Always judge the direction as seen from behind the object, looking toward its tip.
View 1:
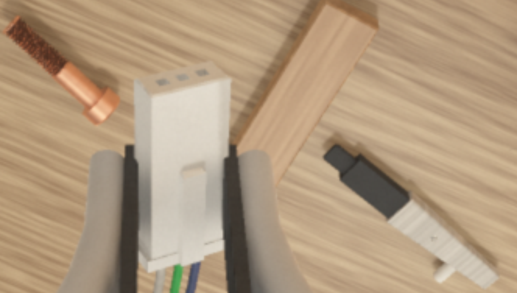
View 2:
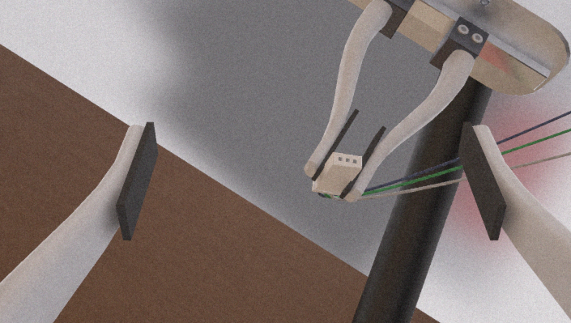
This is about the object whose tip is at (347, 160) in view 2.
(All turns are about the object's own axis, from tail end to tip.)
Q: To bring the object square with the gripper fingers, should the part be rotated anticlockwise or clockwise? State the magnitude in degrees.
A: Anticlockwise, 26°
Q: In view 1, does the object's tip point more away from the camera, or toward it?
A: Toward
